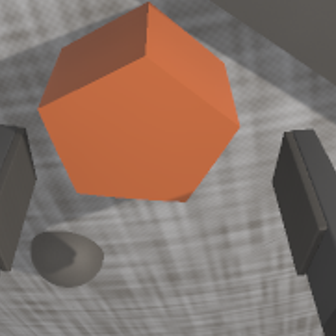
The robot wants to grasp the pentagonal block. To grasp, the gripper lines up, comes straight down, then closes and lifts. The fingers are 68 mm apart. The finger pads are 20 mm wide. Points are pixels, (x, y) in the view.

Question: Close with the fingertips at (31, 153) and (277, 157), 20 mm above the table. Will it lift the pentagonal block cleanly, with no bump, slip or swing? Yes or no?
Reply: Yes
